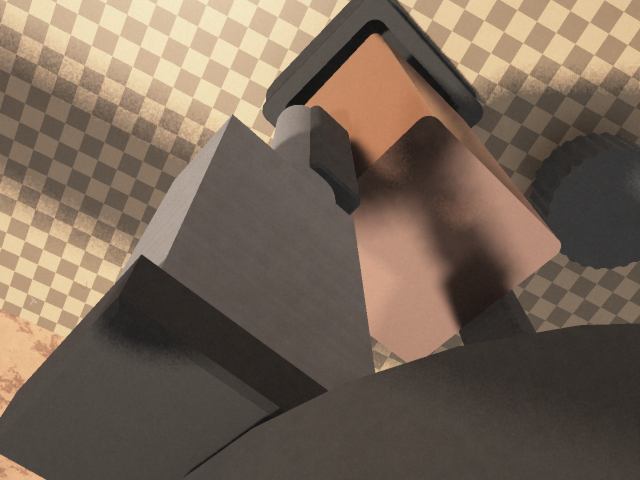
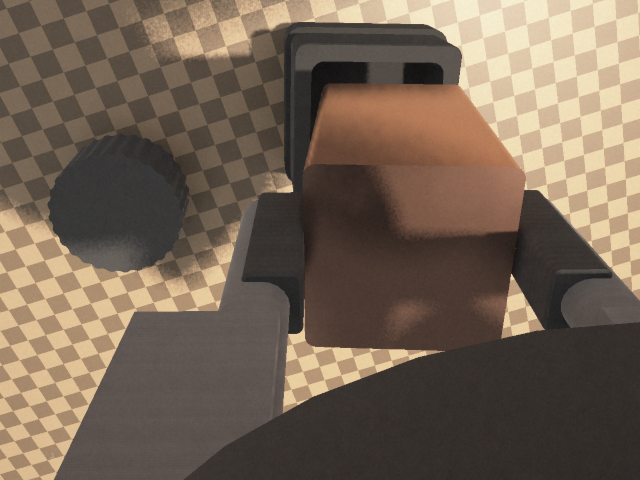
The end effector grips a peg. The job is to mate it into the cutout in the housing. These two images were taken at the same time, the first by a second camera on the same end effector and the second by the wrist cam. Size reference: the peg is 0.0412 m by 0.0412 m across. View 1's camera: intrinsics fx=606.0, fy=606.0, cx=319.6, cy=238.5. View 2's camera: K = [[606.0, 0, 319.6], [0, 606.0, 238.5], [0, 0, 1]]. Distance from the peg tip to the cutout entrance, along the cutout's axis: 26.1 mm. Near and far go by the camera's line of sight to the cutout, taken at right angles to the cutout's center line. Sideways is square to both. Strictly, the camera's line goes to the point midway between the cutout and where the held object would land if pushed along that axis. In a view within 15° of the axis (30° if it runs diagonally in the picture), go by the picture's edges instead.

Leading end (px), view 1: [374, 129]
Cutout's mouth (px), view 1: [371, 111]
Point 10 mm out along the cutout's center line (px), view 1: [372, 118]
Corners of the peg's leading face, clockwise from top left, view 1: [375, 29], [469, 125], [372, 215], [277, 133]
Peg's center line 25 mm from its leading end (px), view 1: [385, 161]
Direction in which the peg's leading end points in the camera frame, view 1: [-0.05, -0.49, 0.87]
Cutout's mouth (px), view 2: [374, 128]
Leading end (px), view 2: [389, 151]
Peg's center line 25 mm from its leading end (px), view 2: [393, 179]
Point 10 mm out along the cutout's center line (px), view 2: [379, 136]
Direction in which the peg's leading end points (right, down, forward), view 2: [0.05, -0.43, 0.90]
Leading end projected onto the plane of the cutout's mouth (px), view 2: [374, 128]
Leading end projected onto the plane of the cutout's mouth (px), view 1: [371, 112]

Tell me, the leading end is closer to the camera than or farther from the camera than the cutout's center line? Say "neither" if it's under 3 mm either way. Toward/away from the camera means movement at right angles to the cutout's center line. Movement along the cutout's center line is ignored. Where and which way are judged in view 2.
neither

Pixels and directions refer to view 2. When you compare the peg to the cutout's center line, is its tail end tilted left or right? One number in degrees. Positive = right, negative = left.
-6.6

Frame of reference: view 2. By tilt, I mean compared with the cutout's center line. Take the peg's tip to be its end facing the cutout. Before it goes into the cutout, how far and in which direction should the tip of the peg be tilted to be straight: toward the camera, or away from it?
4.8° toward the camera

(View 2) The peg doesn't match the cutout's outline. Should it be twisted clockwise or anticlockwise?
clockwise
